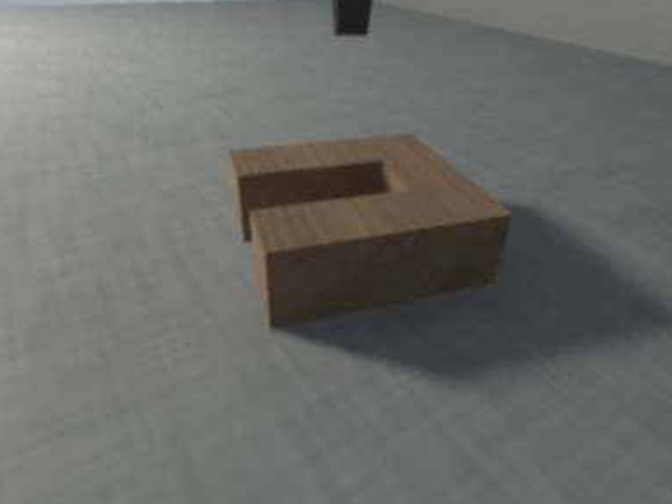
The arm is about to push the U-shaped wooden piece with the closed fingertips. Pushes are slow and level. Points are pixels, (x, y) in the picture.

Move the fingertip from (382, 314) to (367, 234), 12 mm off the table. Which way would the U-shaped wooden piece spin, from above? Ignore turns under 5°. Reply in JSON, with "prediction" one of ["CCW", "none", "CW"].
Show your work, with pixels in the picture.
In the picture, it goes mostly up.
The center of mass is at (363, 211). Projected to the push's height, it's at (362, 221).
The push's line passes through the center of mass.
Pushing up, through the center of mass, slides it with almost no turn.
Answer: {"prediction": "none"}
